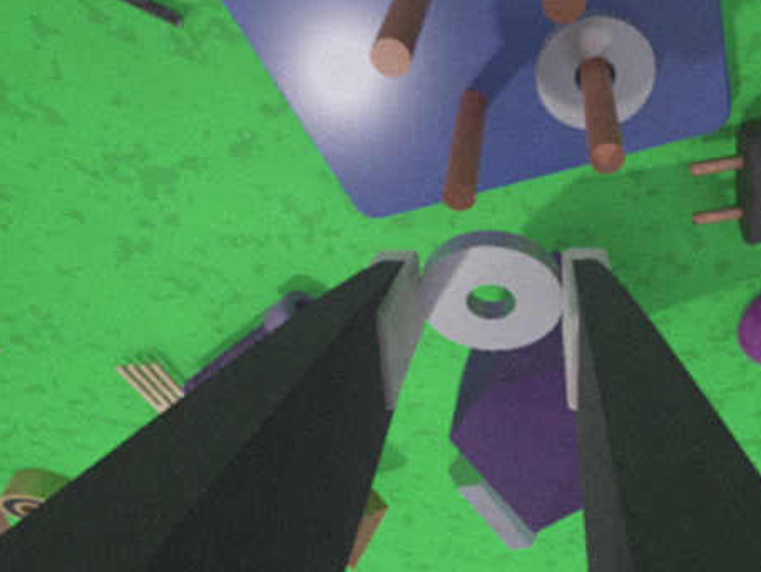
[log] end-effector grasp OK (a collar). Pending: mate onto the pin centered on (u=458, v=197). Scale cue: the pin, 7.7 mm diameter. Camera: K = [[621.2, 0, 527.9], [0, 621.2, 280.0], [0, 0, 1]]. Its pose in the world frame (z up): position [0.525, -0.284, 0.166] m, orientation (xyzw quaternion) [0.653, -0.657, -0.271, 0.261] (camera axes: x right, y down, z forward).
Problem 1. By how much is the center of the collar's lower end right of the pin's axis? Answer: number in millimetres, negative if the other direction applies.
9.5

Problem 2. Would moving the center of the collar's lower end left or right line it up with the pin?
Left

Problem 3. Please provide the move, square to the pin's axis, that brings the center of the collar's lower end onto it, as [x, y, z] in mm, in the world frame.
[10.3, 8.0, 0.0]

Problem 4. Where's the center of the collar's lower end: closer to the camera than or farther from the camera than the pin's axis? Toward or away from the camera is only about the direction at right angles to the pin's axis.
Farther

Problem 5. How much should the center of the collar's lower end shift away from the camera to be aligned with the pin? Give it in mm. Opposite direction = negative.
-8.9

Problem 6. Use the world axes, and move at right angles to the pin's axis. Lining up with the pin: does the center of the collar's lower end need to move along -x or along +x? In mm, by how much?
+x, 10.3 mm

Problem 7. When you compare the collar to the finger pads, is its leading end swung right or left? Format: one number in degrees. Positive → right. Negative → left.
0

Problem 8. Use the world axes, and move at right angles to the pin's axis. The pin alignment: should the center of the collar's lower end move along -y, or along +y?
+y

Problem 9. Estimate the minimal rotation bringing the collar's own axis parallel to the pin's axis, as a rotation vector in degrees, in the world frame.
[0, -1, 0]

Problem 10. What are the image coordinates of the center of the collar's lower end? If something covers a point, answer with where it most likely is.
[492, 284]

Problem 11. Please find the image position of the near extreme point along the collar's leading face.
[500, 229]

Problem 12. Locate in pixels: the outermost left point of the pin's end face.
[441, 195]

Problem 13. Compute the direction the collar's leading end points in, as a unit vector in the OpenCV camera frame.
[0.02, -0.68, 0.73]

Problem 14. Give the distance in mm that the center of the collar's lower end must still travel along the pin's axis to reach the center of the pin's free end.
17.5 mm

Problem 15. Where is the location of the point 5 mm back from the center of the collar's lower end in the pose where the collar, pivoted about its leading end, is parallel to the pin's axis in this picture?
[491, 300]

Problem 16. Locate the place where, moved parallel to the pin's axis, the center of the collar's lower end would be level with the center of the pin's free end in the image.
[496, 232]
